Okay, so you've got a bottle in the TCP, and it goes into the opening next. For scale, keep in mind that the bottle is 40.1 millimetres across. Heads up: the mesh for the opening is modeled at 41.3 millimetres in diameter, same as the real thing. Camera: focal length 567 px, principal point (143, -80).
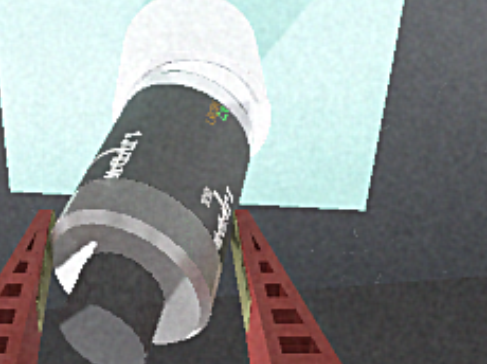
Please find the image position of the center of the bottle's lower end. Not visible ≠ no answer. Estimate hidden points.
(191, 120)
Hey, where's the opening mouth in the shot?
(191, 118)
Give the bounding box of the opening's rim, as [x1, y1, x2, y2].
[128, 64, 255, 167]
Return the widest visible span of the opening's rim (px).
127
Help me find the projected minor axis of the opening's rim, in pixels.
102
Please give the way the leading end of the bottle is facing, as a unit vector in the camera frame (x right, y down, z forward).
[0.35, -0.36, 0.86]
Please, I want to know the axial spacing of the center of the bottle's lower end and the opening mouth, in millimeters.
7
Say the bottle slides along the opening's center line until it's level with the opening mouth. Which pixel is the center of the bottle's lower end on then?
(190, 106)
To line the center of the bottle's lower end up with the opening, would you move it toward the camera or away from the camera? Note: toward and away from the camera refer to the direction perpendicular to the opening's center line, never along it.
Away
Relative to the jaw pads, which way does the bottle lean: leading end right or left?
Right
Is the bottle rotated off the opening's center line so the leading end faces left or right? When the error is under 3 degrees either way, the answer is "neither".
Right
